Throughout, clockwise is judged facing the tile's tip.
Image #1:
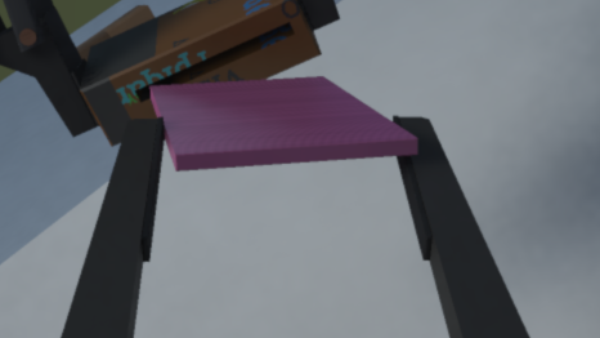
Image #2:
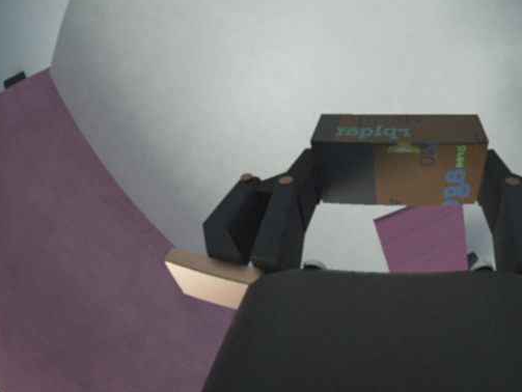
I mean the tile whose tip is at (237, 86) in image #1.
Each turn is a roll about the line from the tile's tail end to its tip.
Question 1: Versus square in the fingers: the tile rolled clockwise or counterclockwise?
Clockwise
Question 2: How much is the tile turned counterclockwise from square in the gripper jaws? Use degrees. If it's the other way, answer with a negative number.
-2
